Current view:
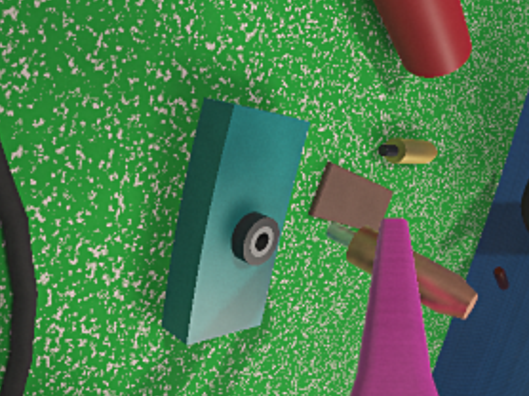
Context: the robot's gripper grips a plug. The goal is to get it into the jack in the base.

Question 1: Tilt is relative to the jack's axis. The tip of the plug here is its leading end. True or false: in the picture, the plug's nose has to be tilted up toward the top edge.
False
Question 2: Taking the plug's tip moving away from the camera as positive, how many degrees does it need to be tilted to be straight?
5.3°
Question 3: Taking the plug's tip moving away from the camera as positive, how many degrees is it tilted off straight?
-5.3°
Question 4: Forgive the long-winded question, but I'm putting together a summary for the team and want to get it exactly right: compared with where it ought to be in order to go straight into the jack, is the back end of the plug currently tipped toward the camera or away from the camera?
Away
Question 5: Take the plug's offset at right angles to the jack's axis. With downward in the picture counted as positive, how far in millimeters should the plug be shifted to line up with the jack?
+12.1 mm
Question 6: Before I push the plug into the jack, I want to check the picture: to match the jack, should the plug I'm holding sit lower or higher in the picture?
lower
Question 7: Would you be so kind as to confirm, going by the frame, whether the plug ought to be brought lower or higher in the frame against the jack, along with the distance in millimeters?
Lower, 12.1 mm
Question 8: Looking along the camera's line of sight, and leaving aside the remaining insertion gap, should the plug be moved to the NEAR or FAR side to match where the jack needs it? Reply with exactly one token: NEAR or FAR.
NEAR
